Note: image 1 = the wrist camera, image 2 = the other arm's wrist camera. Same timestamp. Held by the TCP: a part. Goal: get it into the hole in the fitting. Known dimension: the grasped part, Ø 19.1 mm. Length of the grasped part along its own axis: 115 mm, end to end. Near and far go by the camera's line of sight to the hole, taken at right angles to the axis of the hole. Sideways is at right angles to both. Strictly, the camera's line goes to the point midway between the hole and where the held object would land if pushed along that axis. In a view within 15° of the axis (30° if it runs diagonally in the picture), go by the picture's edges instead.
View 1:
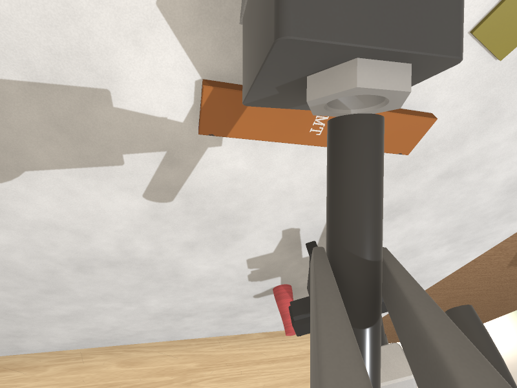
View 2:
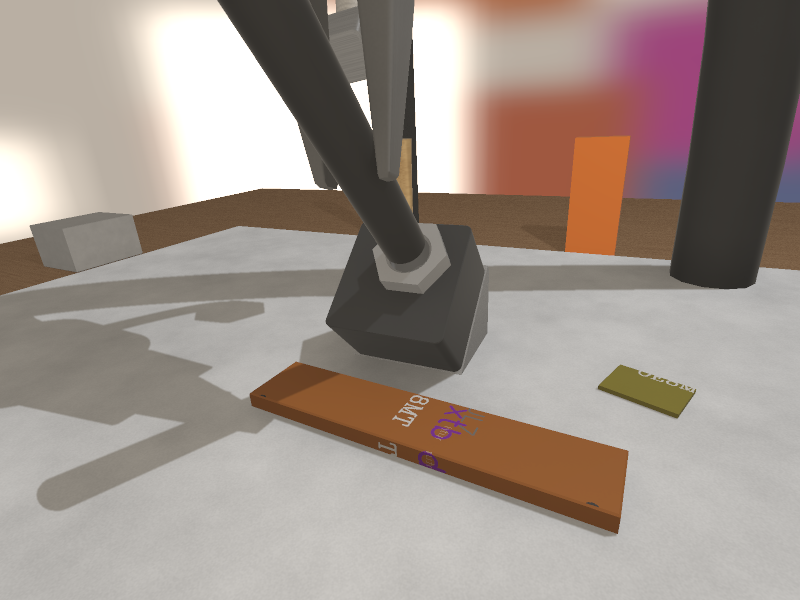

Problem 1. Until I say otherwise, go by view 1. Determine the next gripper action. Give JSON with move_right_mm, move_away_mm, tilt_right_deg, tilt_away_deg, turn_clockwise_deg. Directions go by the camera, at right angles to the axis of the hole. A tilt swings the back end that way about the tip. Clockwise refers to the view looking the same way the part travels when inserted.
{"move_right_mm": 0.0, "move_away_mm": 0.0, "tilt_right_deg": 0, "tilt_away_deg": 0, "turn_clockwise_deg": 0}
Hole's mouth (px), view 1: (355,105)
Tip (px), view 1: (355,120)
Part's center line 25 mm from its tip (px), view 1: (354,191)
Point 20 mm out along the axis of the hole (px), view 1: (354,161)
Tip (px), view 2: (404,245)
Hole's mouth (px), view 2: (408,251)
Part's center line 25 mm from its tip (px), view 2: (384,210)
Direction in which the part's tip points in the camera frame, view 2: [0.32, 0.45, 0.84]
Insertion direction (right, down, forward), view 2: [0.32, 0.45, 0.84]
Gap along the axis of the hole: 5 mm
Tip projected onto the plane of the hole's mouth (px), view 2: (408,251)
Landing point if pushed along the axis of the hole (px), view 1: (355,105)
